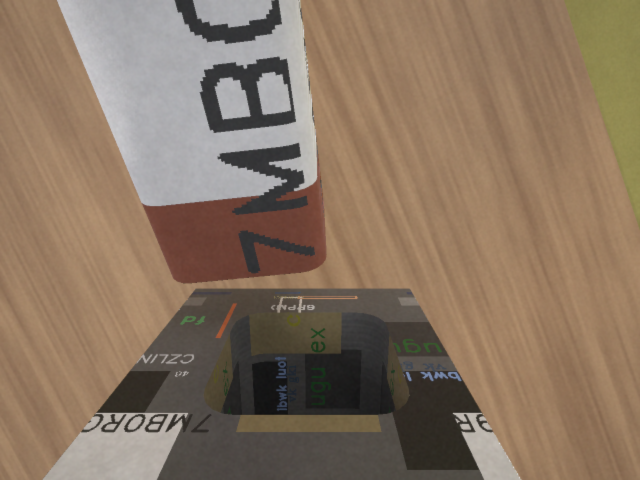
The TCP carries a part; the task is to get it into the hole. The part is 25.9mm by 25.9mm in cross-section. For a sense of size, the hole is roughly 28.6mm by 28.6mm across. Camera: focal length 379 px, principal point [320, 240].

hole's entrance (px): [308, 352]
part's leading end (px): [256, 234]
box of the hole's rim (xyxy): [192, 312, 417, 414]
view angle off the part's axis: 59 deg
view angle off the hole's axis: 58 deg
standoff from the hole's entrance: 16.4 mm
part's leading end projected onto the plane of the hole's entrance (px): [259, 314]

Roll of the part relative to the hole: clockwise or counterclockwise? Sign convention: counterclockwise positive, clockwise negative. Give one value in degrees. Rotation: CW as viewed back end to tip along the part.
0

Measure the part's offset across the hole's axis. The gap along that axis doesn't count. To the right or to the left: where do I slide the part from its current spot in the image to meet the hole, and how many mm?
To the right, 8.5 mm

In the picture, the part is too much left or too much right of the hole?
Too much left

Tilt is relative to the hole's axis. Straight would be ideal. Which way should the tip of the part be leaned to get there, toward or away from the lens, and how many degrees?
Toward the lens, 17°

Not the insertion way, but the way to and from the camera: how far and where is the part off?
14.7 mm too far from the camera

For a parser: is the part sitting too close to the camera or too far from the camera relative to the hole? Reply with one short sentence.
It is too far from the camera.
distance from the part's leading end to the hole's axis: 16.9 mm
